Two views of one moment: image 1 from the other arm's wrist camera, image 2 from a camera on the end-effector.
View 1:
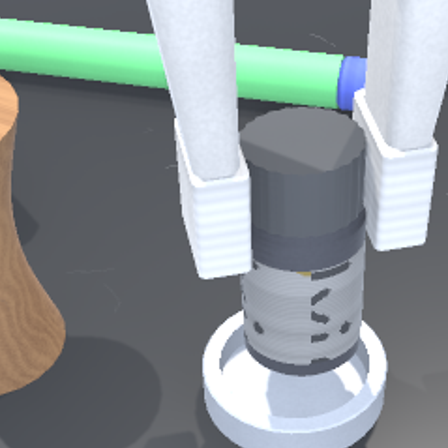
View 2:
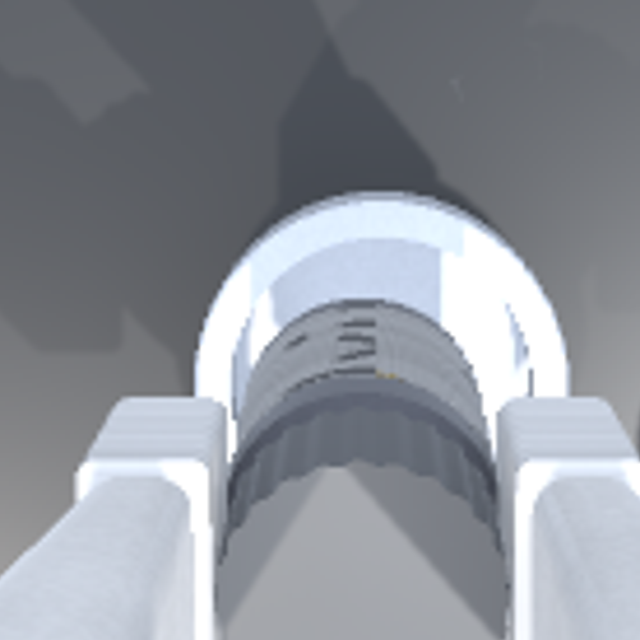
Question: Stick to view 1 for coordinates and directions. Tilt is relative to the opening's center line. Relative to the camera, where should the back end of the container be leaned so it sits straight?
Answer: Toward the camera

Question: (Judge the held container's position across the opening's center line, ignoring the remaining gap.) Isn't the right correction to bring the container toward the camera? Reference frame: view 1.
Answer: Yes

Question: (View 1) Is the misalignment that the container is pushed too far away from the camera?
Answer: Yes

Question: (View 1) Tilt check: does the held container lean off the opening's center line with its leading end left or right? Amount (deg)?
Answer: Right, 1°

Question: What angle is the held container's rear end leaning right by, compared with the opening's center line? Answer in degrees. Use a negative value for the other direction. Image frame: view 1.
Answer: -1
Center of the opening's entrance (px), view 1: (294, 361)
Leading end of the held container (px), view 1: (302, 344)
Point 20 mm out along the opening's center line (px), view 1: (295, 285)
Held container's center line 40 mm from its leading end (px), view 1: (301, 163)
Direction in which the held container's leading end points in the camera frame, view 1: [0.04, 0.68, 0.73]
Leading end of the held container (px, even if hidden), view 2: (363, 407)
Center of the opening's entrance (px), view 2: (381, 389)
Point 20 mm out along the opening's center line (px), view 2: (383, 440)
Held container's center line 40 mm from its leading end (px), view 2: (362, 577)
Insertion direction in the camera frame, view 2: [0.00, -0.16, 0.99]
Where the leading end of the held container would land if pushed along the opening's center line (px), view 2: (363, 399)
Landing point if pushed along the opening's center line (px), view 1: (301, 355)

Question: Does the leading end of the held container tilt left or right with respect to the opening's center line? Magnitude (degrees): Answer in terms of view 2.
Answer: 0°
